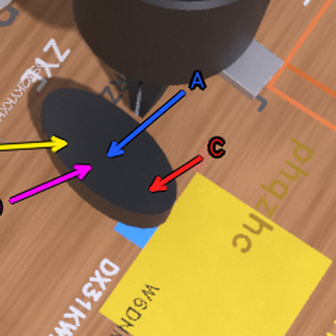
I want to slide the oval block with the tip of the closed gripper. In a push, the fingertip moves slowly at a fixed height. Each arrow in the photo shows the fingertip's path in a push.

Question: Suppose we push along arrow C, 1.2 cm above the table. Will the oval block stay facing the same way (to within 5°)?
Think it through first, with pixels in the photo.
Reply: The push goes from (200, 158) to (152, 189).
In the photo, it goes mostly left.
The center of mass is at (107, 158).
The push's line passes below the center of mass.
Pushing left, below the center of mass, turns it clockwise.
Answer: No.
